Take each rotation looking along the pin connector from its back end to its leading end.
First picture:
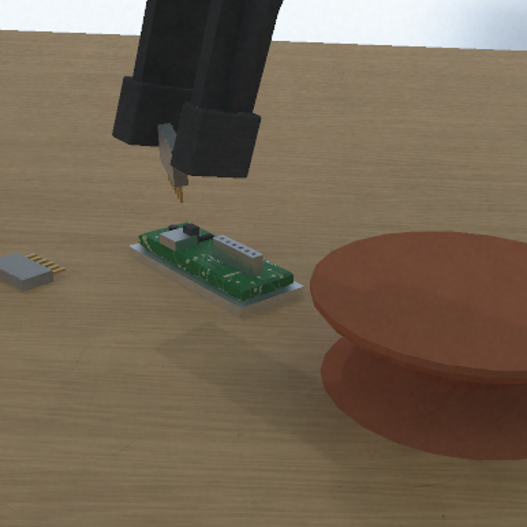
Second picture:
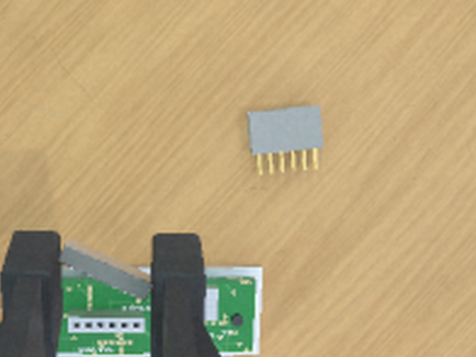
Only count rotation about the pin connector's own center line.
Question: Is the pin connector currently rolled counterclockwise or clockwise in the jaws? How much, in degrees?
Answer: clockwise, 24 degrees

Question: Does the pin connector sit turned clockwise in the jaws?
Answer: yes
